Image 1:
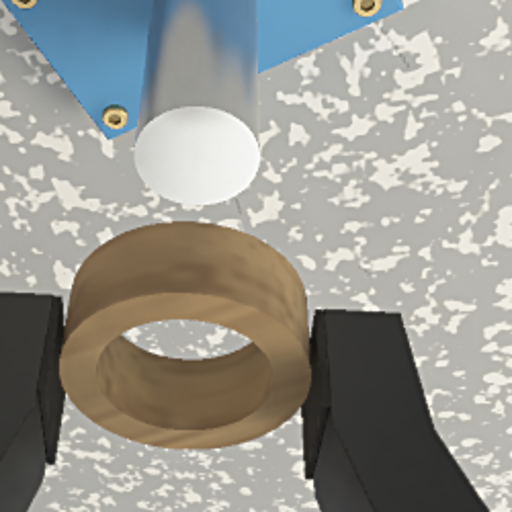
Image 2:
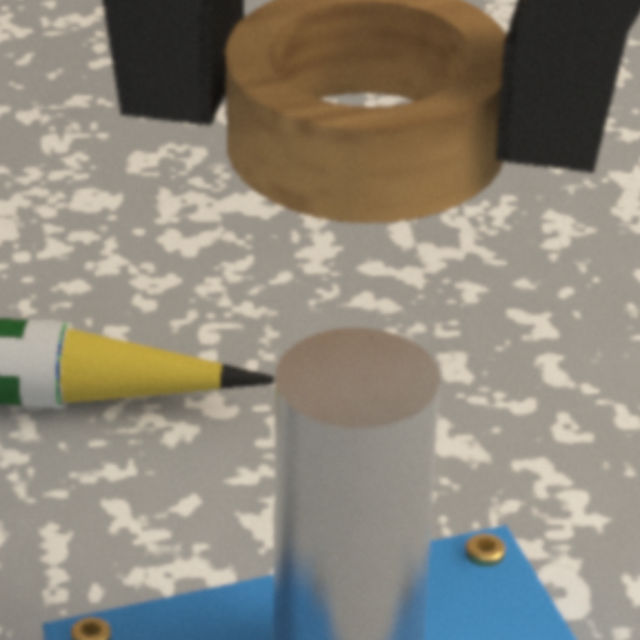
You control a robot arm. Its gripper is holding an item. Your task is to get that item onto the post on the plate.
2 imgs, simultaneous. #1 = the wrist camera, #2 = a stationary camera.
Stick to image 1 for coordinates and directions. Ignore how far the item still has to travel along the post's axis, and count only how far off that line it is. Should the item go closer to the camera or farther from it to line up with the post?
Farther
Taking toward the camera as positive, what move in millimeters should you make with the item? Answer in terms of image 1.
-1 mm
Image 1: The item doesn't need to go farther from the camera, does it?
Yes, it does.
